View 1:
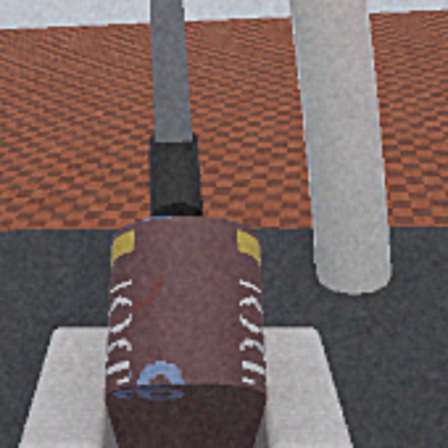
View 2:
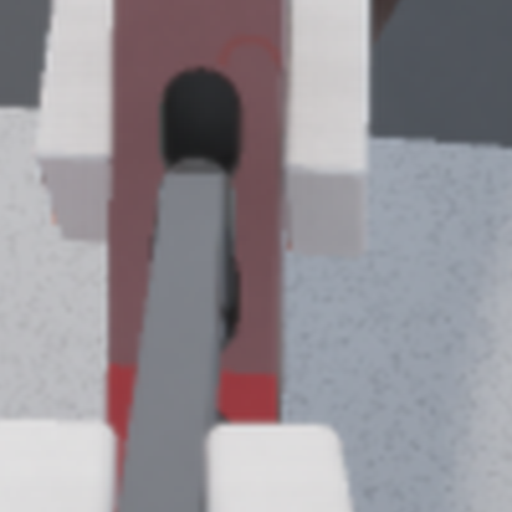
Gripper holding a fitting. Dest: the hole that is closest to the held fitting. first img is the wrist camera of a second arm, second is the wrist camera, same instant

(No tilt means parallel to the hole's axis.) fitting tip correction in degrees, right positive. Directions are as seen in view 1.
-3
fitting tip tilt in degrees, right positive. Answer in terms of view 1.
3
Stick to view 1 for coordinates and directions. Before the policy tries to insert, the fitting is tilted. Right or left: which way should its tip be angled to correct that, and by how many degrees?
Left, 3 degrees
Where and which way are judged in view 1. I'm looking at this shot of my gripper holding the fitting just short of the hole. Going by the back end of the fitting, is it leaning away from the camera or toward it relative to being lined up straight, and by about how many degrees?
Away from the camera, 4°
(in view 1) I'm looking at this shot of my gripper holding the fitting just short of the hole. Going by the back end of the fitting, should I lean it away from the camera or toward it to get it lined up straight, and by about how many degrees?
Toward the camera, 4°
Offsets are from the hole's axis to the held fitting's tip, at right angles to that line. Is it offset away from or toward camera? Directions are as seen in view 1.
Away
